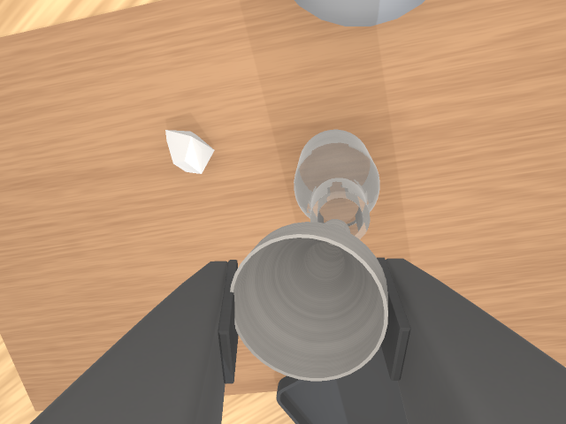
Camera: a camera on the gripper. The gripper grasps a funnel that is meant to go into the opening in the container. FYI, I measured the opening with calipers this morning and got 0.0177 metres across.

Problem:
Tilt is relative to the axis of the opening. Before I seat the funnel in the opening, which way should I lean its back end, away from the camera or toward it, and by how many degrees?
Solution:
Away from the camera, by 5 degrees.
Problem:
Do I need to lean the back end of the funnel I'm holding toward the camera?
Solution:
No.
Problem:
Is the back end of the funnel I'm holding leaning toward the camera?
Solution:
Yes.
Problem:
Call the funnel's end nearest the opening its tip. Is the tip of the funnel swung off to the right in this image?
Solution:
Yes.
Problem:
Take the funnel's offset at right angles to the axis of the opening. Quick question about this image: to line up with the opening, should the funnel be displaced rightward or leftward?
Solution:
It should be displaced rightward.
